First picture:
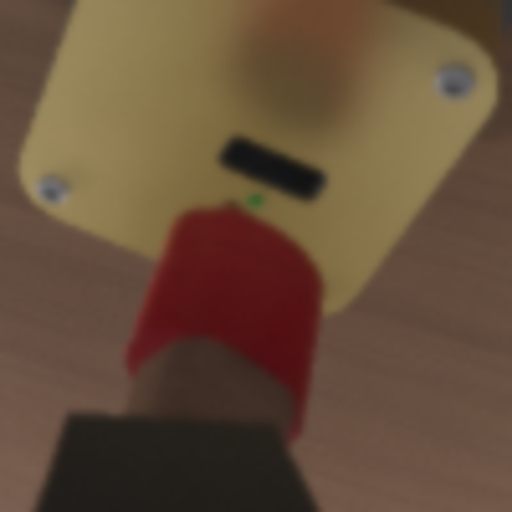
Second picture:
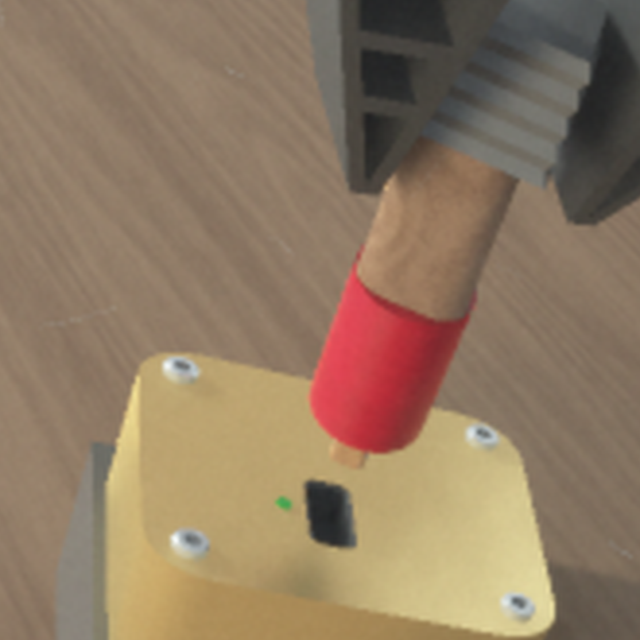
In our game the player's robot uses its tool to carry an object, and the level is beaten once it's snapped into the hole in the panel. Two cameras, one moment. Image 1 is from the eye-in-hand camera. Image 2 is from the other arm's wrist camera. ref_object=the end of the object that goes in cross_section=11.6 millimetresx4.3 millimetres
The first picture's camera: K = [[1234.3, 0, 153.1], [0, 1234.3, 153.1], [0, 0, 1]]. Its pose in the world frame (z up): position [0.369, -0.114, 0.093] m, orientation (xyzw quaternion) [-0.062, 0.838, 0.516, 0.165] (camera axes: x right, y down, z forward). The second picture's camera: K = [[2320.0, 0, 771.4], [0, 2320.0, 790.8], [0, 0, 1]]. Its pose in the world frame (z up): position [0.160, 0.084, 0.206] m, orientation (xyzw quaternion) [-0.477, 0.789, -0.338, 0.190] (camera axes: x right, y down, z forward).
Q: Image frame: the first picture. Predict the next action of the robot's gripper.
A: Roll the object 17 degrees counterclockwise, as seen from its tail end. Then guide it straight in.

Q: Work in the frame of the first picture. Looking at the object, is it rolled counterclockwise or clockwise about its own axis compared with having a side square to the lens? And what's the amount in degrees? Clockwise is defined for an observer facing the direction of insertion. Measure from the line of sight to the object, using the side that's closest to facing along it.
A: clockwise, 29 degrees

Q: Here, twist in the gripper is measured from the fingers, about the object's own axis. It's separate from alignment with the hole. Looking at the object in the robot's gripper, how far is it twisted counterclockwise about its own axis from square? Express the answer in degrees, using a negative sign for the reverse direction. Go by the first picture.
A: -30
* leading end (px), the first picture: [255, 232]
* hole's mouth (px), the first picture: [272, 169]
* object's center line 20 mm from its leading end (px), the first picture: [221, 363]
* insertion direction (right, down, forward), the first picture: [0.24, -0.64, 0.73]
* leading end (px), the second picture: [353, 442]
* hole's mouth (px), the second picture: [330, 514]
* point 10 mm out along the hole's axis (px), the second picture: [352, 449]
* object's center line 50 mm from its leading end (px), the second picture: [494, 78]
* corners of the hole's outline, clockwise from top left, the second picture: [306, 480], [345, 488], [353, 548], [313, 540]
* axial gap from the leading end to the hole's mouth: 11 mm
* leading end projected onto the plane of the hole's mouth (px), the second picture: [328, 513]
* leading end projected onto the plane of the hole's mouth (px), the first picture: [271, 170]

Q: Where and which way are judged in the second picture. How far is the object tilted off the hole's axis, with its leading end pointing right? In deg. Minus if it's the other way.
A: -1

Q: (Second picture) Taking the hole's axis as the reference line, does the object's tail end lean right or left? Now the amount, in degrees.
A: right, 1 degree
